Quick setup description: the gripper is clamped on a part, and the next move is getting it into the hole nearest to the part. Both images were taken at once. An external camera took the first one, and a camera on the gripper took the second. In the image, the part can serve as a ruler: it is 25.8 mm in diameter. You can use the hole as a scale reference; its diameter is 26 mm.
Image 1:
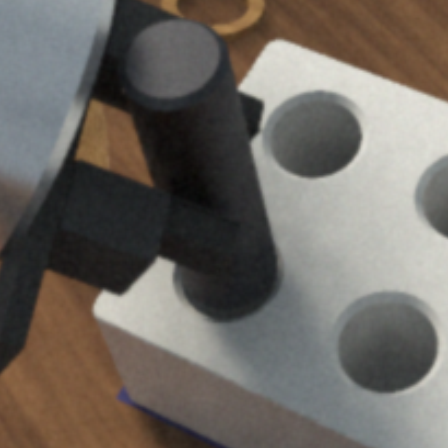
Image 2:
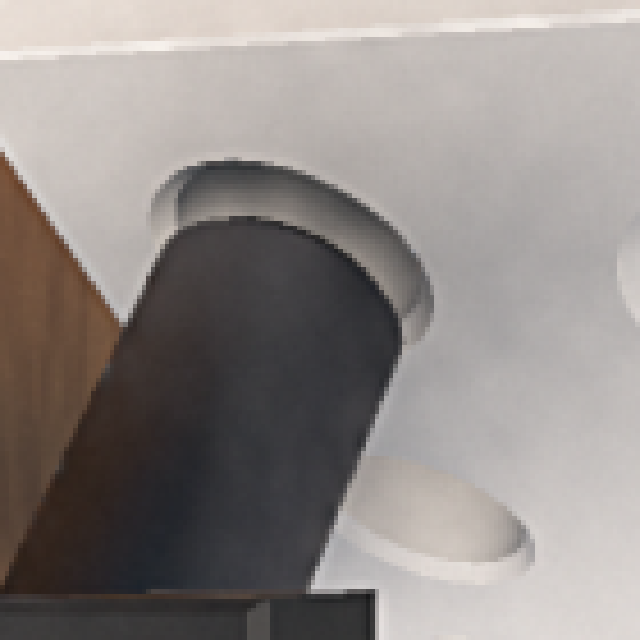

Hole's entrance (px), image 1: [228, 272]
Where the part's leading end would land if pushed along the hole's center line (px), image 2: [292, 277]
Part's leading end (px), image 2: [285, 292]
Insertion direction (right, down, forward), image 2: [0.38, -0.86, 0.33]
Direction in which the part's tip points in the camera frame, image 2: [0.37, -0.87, 0.33]
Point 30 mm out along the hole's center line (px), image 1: [209, 212]
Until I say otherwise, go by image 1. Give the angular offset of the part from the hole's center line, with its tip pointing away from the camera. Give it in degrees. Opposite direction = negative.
0
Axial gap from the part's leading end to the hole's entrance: 2 mm
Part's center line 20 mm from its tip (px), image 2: [212, 461]
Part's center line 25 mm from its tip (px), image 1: [216, 219]
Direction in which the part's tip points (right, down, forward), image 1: [0.13, 0.64, 0.76]
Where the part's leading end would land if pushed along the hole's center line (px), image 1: [231, 273]
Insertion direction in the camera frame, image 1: [0.14, 0.63, 0.76]
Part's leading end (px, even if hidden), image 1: [230, 270]
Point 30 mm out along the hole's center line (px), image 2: [170, 527]
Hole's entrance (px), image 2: [288, 270]
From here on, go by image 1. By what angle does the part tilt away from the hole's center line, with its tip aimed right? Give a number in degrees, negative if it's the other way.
-1
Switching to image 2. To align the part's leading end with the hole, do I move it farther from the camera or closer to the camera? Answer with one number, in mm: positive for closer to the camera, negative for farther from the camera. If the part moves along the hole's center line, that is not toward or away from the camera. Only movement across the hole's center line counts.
1
